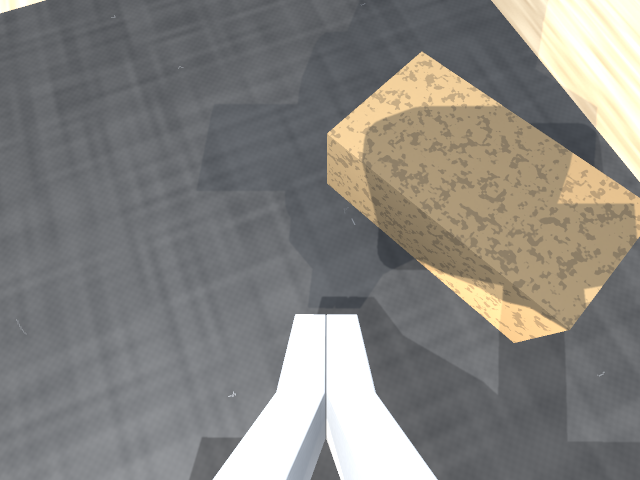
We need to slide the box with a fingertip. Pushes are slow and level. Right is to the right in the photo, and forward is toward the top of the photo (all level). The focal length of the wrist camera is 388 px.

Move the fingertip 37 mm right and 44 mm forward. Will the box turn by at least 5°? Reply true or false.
true
